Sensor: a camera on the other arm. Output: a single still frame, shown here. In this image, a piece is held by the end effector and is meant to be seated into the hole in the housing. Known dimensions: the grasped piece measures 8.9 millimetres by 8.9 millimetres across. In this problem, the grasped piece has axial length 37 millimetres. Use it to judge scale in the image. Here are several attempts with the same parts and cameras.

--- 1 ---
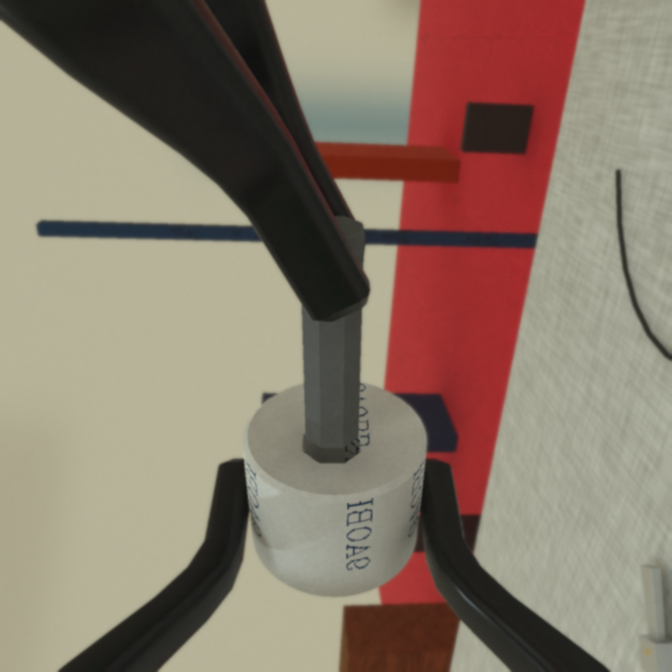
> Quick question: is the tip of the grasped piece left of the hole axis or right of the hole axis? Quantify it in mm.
0.0 mm
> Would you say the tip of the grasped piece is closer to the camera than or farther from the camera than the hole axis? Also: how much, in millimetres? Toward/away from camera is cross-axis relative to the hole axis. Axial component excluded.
0.0 mm
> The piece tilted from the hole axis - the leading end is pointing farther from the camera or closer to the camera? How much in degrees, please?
0°
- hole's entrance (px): [332, 442]

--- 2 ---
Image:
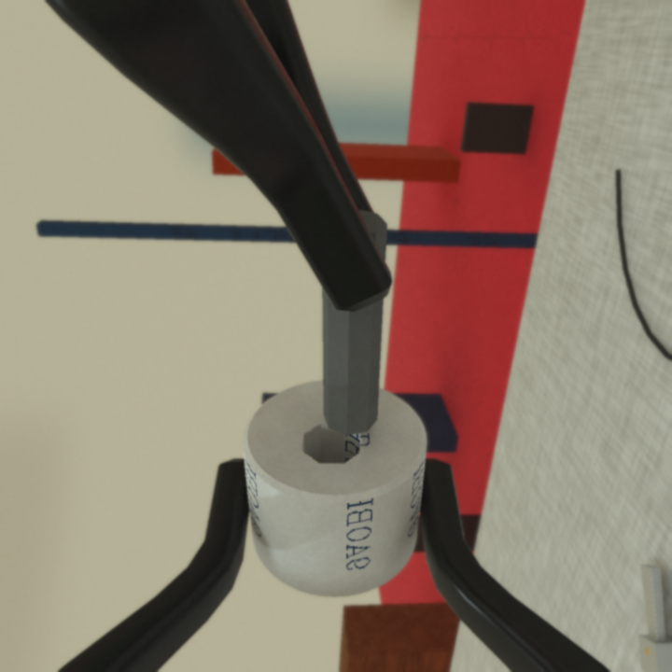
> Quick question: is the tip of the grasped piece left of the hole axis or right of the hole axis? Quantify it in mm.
right, 3.1 mm
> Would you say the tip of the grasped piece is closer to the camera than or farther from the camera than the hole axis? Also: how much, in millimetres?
farther, 4.2 mm
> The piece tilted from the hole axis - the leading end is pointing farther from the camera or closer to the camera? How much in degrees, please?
0°
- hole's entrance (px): [332, 442]

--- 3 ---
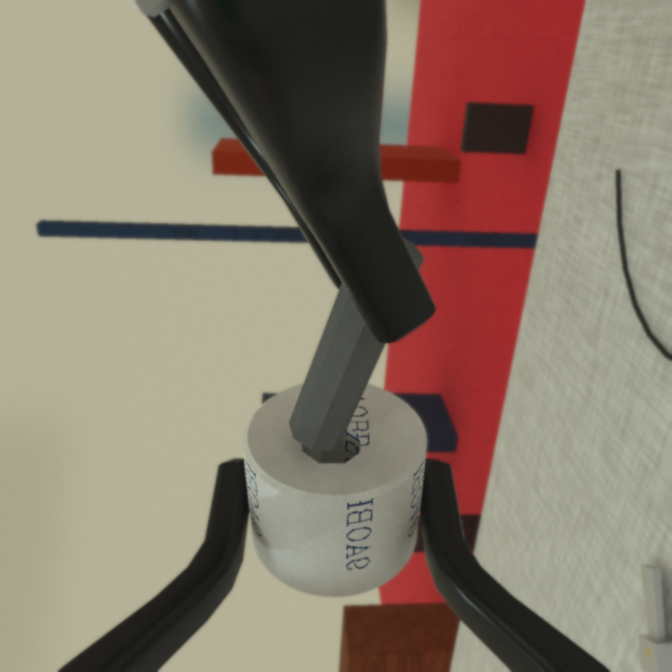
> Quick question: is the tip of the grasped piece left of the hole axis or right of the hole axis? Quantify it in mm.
left, 3.0 mm
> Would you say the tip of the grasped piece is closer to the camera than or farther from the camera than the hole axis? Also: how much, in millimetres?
farther, 0.3 mm
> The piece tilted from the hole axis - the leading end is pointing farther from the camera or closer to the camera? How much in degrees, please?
farther, 3°
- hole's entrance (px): [332, 442]

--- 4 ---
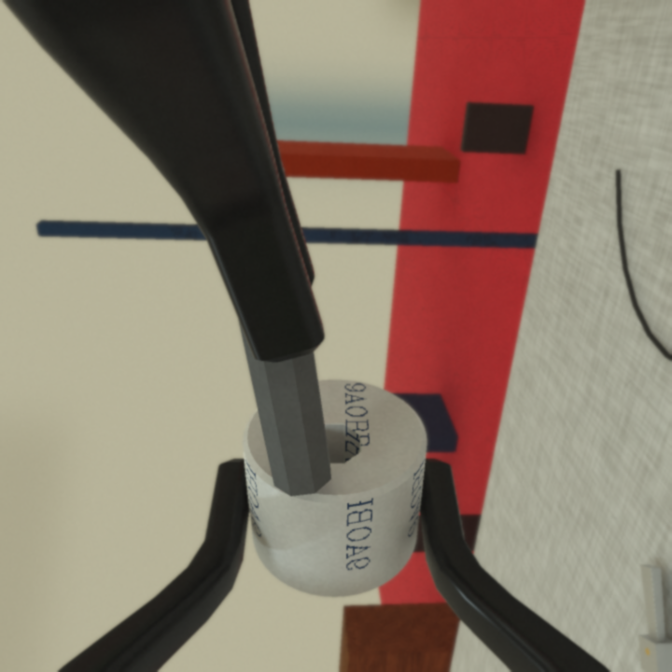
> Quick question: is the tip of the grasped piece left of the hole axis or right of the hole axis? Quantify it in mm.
left, 4.9 mm
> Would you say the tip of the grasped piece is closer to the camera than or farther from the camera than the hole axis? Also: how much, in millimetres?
closer, 9.6 mm
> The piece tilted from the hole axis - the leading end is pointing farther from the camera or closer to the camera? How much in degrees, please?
closer, 1°
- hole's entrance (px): [332, 442]

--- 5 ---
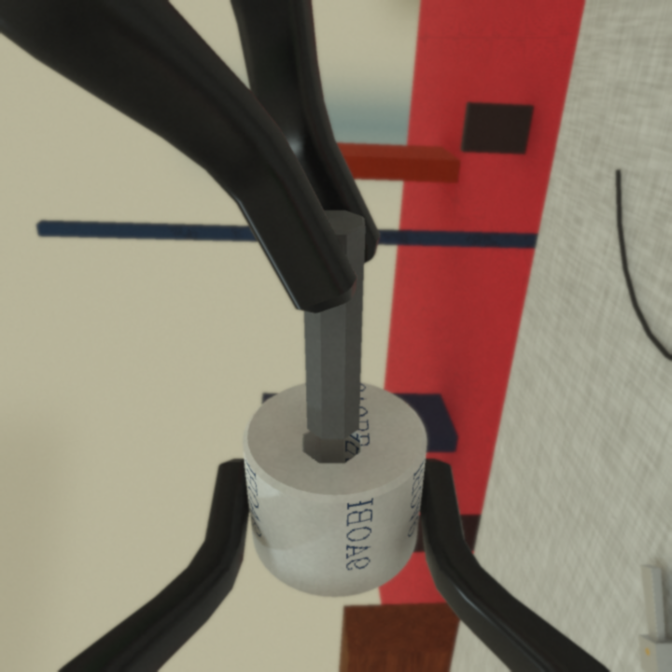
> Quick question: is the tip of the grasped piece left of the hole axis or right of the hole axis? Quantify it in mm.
right, 0.2 mm
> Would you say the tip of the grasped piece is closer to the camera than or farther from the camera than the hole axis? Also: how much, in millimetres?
farther, 2.1 mm
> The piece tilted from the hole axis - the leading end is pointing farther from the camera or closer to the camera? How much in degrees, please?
0°
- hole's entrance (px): [332, 442]

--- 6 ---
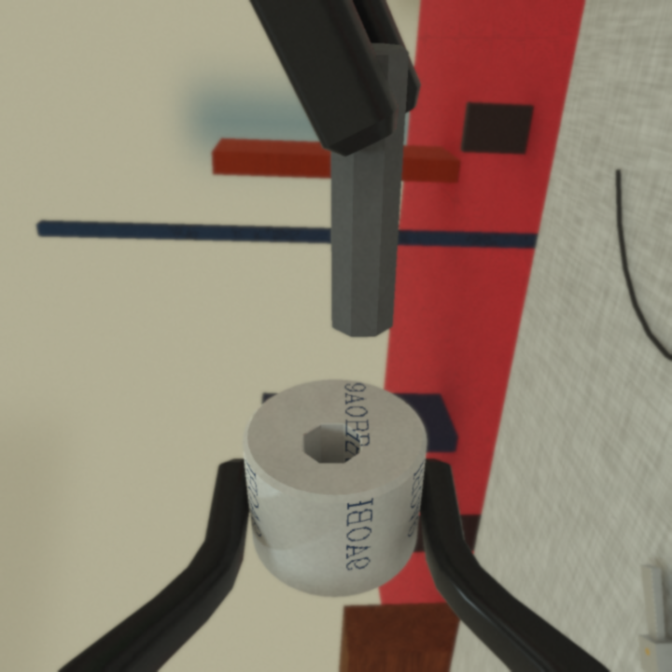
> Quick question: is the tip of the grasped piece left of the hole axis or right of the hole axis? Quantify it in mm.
right, 4.4 mm
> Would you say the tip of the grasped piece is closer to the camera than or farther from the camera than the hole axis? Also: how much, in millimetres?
closer, 1.7 mm
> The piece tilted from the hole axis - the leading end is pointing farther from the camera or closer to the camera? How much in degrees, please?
0°
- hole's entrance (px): [332, 442]
